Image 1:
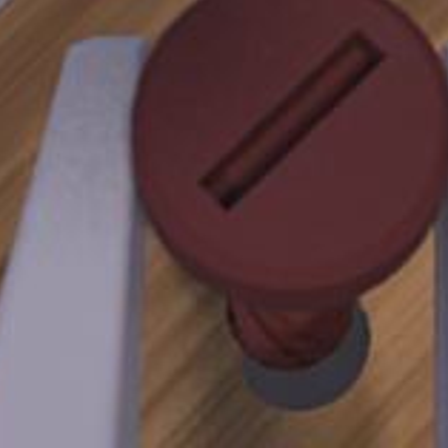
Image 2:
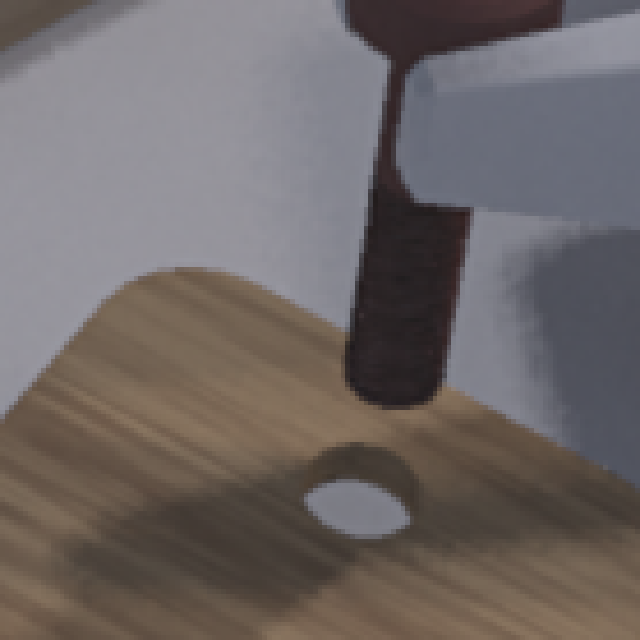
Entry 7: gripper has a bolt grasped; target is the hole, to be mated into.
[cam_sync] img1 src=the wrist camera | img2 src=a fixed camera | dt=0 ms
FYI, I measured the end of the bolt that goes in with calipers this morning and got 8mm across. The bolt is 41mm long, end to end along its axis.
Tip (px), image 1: (289, 308)
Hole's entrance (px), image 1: (300, 338)
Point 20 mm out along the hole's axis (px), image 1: (262, 270)
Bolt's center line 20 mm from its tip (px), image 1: (291, 229)
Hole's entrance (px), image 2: (362, 489)
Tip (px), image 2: (392, 377)
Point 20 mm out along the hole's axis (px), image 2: (400, 322)
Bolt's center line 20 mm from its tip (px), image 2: (425, 175)
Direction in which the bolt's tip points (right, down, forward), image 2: [-0.02, 0.63, 0.77]
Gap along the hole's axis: 12.6 mm
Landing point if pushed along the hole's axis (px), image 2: (368, 481)
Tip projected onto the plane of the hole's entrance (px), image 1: (311, 348)
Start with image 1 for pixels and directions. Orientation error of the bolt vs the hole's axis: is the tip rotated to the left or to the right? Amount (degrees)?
Left, 7°
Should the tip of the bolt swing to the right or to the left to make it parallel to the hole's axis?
Right
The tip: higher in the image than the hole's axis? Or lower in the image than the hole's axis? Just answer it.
Lower
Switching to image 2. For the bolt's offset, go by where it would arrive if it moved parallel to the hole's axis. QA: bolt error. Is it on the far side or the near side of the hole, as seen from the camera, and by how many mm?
Far side, 1.0 mm
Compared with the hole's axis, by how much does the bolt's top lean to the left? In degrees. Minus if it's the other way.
3
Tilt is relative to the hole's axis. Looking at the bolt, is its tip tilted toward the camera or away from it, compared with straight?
toward
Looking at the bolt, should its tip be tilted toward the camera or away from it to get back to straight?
away
